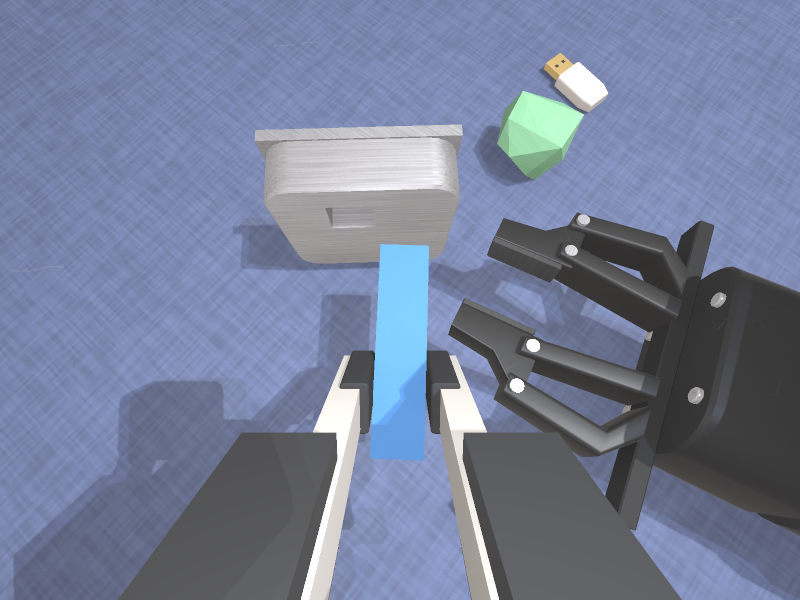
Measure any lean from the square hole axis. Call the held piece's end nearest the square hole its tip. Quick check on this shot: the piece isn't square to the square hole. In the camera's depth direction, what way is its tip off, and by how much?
Toward the camera, 2.2°
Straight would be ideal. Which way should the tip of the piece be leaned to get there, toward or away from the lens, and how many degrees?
Away from the lens, 2.2°
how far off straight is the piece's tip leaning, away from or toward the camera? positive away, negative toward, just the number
-2.2°
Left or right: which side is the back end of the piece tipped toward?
Left
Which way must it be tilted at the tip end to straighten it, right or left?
left
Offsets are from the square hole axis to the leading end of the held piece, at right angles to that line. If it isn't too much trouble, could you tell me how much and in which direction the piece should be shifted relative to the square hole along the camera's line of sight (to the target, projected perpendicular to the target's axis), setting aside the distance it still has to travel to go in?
2 mm away from the camera
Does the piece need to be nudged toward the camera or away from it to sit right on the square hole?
Away from it
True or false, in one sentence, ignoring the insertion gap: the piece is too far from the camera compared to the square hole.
False, it is not too far from the camera.
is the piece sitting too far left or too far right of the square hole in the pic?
too far right
